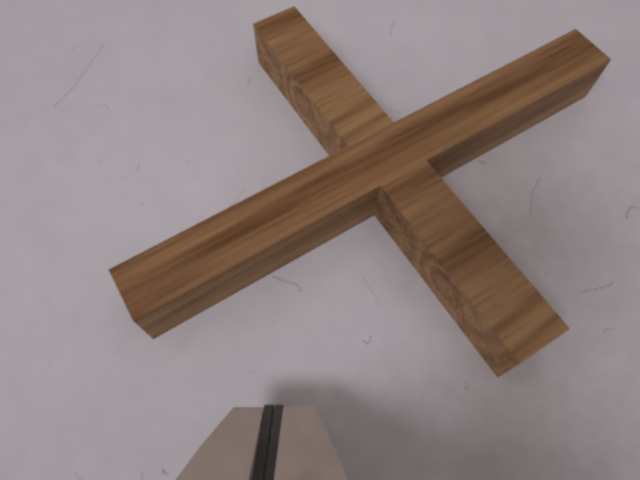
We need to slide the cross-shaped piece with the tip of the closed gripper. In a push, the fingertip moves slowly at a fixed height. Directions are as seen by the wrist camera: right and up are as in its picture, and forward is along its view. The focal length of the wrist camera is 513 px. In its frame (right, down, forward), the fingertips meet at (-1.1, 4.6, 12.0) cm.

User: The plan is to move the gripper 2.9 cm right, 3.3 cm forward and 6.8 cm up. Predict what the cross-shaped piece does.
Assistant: It slides along with almost no turn.

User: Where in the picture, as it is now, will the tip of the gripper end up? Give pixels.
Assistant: (381, 166)

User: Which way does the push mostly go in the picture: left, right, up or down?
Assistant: up
